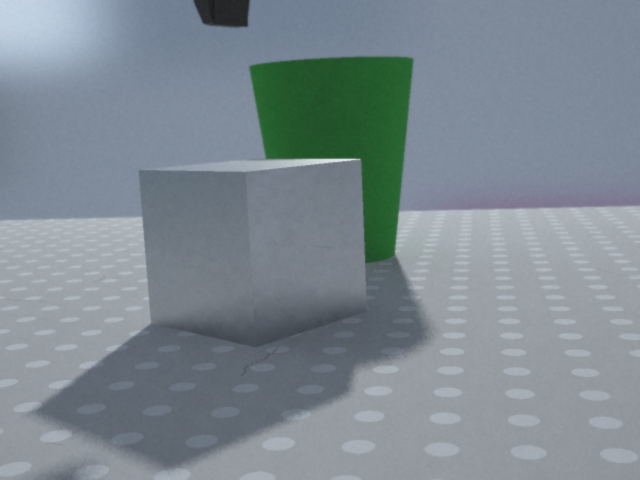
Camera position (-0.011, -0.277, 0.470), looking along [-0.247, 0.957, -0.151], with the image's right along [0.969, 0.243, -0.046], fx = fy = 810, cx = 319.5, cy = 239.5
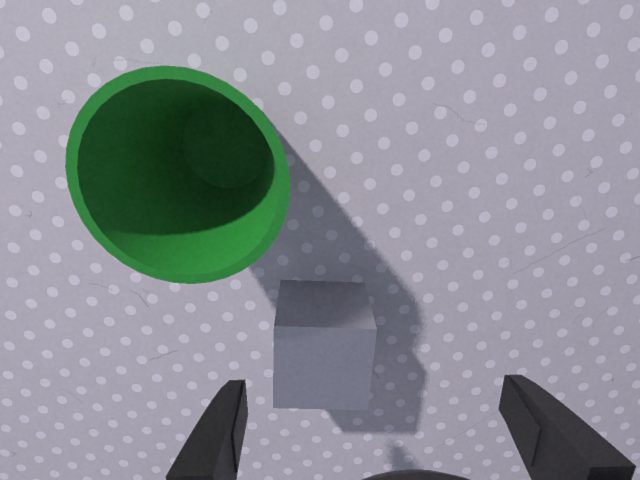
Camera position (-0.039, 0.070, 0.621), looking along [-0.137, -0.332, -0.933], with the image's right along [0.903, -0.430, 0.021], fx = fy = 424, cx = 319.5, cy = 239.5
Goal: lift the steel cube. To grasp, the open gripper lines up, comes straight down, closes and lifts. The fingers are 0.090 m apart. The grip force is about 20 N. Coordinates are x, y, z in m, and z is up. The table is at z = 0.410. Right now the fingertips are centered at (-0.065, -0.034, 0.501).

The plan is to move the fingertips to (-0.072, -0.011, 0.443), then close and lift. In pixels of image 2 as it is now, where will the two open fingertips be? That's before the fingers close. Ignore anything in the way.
(225, 278) and (418, 275)

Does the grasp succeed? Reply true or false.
false

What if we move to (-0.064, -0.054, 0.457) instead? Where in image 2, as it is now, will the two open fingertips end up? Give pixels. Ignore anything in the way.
(282, 360) and (475, 357)
